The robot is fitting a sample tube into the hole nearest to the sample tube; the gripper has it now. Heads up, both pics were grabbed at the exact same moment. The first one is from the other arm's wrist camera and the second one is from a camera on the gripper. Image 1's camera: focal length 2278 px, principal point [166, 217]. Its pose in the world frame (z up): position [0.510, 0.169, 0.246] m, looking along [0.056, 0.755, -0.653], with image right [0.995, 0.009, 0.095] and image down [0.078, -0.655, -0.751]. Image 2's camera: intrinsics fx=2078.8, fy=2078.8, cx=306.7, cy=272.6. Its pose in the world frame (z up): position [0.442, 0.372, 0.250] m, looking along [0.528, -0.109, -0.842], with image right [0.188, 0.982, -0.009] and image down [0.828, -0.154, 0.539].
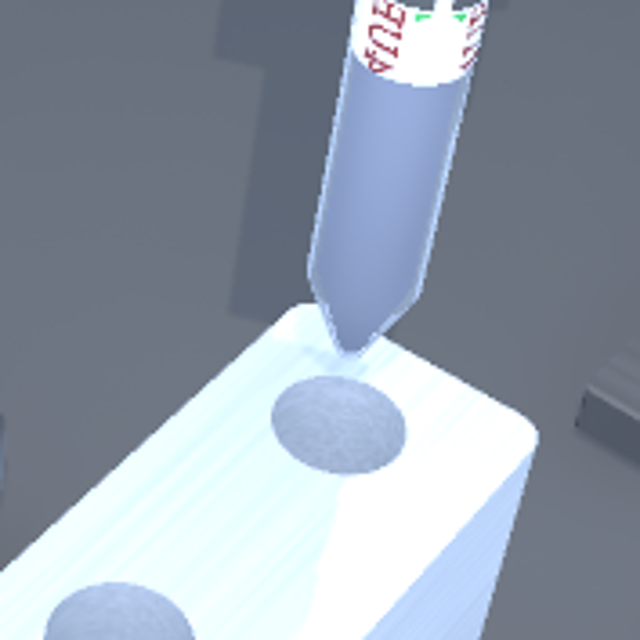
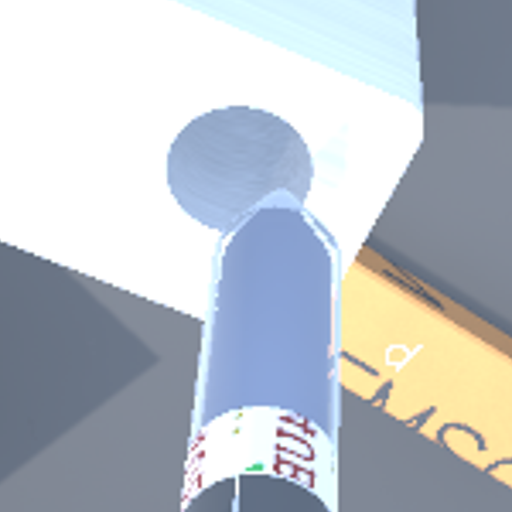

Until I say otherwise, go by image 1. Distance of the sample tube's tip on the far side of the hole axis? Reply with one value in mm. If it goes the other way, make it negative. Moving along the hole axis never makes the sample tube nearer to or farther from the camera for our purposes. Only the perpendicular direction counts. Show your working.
Image 1: tip at [349, 349], hole at [339, 424]
Image 2: tip at [281, 203], hole at [239, 171]
Let g be the gap along the axis, d the offset away from image 1's camera, and s the offset to the right in image 1
s ≈ -0.6 mm
In image 1 it looks 8.2 mm out along the axis: 0.71 g + 0.71 d = 8.2
In image 2 it looks 4.4 mm across the axis (right is positive): 1.0 d + 0.08 s = 4.4
Solving: g = 7.1 mm, d = 4.4 mm
Final answer: +4.4

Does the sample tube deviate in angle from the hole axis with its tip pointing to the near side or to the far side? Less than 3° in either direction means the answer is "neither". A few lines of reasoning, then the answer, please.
If it were straight, the sample tube would be seen about 47° from end-on
It's seen about 46° from end-on
Its back end leans 47 - 46 = 1° to the near side, so its tip points to the far side
Final answer: neither
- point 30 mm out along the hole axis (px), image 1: [381, 220]
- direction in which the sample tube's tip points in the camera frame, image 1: [-0.09, 0.74, 0.67]
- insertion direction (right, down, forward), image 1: [-0.10, 0.75, 0.65]
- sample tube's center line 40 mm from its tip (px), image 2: [263, 450]
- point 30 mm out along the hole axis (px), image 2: [227, 337]
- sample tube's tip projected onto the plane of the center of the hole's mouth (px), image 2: [282, 166]
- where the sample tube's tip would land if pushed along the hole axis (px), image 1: [339, 395]
